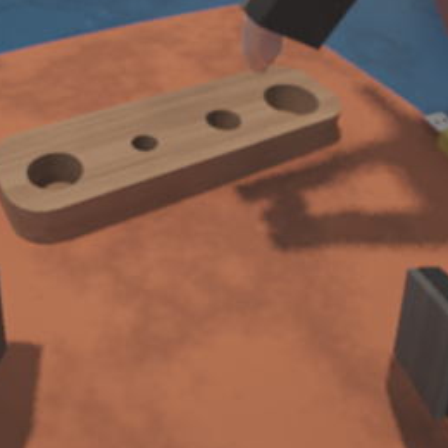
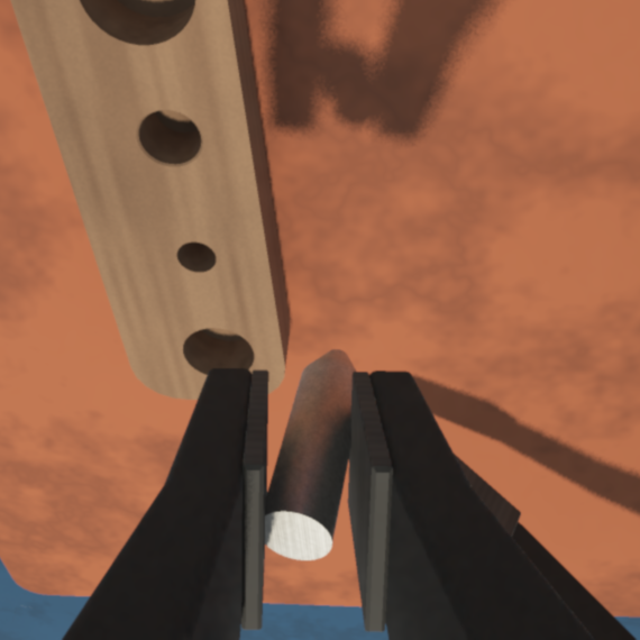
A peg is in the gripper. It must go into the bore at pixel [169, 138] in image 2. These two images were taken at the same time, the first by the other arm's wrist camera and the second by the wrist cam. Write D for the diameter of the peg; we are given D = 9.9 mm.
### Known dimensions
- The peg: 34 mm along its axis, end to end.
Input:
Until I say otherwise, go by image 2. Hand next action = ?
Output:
Tilt the peg's rear end 8 degrees right and 2 degrees to the far side, pivoting on its tip. Move the peg 37.6 mm left and 7.0 mm to the near side. Then slide it straight in.
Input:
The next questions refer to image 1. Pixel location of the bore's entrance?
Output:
(223, 119)
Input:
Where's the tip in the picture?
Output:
(258, 70)
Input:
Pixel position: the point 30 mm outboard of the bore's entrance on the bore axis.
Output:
(233, 42)
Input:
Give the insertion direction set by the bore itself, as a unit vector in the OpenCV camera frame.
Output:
[-0.07, 0.78, 0.62]
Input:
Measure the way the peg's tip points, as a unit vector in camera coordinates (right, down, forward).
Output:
[-0.07, 0.86, 0.50]
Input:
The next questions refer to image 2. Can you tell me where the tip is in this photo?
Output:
(337, 357)
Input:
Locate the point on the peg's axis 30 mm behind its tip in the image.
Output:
(300, 512)
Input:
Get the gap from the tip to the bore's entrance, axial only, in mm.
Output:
41.7 mm
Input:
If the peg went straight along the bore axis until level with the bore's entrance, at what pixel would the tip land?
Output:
(345, 205)
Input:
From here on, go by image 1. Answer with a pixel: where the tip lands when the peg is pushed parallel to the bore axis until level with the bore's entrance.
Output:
(238, 194)
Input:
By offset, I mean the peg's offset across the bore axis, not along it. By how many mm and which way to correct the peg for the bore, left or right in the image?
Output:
8.0 mm left
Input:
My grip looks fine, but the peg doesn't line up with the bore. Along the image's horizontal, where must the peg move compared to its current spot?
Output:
To the left of it.
